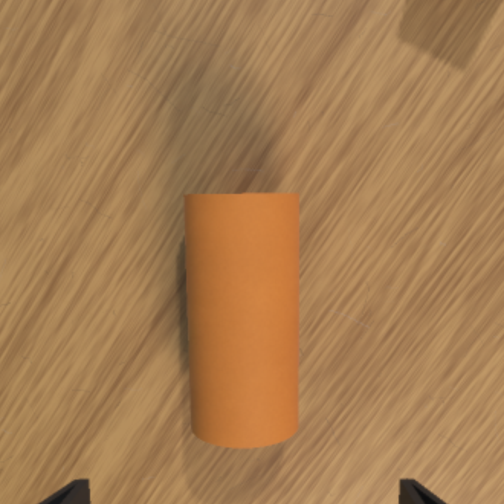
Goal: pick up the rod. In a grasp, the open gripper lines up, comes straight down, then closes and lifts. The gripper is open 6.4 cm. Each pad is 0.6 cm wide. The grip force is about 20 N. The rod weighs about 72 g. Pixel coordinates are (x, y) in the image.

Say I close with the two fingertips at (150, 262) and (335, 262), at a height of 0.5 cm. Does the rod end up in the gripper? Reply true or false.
true
